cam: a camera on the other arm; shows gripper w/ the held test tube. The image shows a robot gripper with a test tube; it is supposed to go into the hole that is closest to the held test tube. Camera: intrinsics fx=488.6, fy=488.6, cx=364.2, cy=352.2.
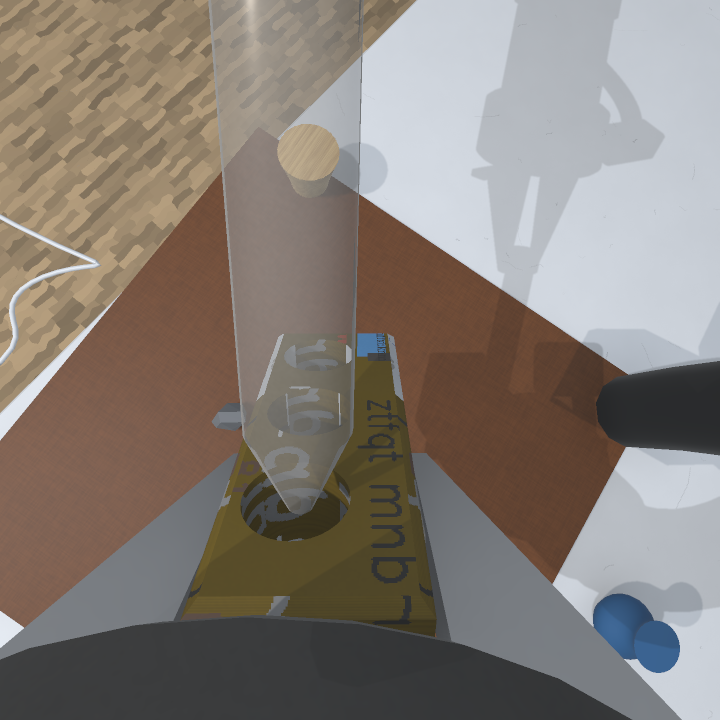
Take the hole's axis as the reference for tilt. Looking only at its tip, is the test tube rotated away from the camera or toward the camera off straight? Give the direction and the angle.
Toward the camera, 3.5°
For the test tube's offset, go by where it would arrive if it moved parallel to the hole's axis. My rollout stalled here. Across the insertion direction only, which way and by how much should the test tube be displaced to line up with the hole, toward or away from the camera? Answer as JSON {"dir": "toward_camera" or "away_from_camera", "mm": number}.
{"dir": "away_from_camera", "mm": 2.5}
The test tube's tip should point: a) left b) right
b
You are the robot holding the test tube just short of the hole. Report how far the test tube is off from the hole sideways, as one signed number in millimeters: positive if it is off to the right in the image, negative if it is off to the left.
+0.7 mm
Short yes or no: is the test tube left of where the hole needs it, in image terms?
No
